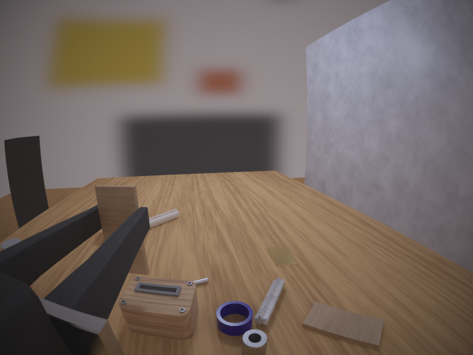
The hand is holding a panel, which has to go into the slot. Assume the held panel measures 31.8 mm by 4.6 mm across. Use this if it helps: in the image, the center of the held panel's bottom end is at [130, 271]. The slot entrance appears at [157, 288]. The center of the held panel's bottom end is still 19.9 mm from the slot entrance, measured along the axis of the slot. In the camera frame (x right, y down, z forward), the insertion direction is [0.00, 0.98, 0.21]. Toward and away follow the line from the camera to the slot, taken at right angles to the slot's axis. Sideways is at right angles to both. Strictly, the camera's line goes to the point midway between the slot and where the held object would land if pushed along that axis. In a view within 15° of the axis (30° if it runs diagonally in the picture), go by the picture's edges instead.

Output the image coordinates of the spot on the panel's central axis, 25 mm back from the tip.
[124, 243]
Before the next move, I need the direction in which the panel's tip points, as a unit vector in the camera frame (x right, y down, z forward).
[0.00, 0.98, 0.21]
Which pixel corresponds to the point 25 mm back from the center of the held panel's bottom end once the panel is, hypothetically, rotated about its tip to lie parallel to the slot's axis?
[124, 243]
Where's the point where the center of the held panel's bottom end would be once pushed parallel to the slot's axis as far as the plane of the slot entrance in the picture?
[135, 290]
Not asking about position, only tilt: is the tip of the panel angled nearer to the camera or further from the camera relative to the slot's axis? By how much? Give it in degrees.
0 degrees
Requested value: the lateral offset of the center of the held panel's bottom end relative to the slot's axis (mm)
18.9
